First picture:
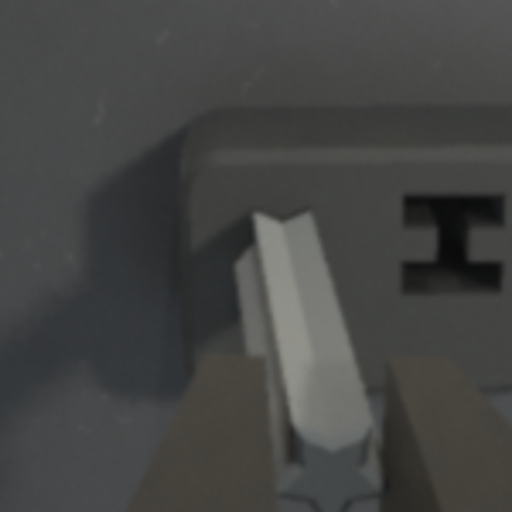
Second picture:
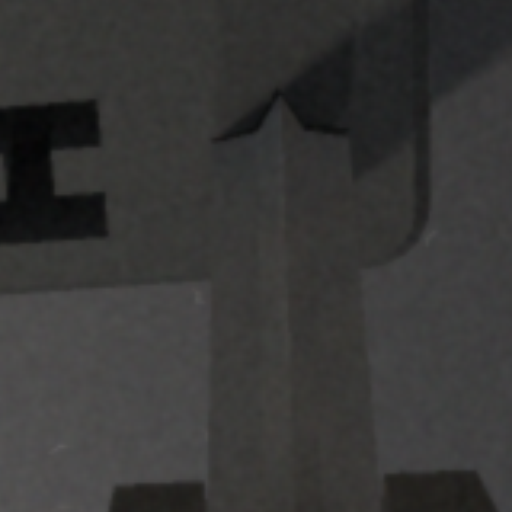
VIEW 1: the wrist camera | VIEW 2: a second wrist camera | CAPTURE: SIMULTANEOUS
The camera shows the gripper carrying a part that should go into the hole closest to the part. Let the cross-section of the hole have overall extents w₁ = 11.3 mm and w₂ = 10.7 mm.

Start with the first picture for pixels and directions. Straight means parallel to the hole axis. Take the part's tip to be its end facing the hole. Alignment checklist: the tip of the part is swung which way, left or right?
left
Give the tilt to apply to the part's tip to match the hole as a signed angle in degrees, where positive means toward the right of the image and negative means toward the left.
+2°
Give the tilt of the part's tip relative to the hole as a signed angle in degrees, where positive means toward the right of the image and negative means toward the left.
-2°
